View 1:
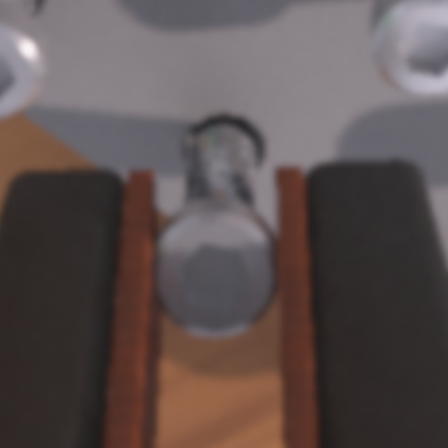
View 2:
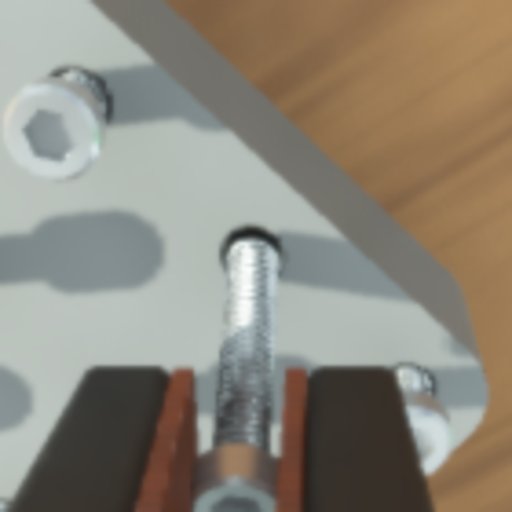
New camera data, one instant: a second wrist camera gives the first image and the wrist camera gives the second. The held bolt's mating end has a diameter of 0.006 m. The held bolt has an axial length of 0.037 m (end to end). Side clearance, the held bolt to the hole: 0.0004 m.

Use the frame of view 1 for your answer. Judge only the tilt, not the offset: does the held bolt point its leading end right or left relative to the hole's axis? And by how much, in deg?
0.7° right
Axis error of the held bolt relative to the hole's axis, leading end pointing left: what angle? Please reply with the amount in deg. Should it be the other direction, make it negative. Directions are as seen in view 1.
-0.7
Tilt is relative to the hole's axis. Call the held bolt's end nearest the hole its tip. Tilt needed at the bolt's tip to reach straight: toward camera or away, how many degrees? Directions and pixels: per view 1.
Toward, 20.4°
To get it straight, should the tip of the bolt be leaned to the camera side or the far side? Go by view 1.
Lean it 20.4° to the camera side.
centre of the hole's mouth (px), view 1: (223, 149)
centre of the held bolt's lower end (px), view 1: (222, 156)
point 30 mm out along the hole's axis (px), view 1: (221, 365)
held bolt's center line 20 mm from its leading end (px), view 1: (218, 215)
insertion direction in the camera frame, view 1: [-0.02, -0.56, 0.83]
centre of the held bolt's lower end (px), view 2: (253, 258)
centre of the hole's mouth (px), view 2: (253, 256)
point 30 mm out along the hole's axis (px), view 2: (235, 366)
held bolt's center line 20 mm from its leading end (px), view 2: (245, 385)
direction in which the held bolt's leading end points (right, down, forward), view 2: [-0.01, -0.80, 0.60]
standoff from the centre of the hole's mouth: 1.1 mm
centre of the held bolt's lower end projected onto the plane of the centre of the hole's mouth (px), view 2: (254, 255)
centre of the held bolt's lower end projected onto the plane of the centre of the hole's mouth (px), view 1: (222, 150)
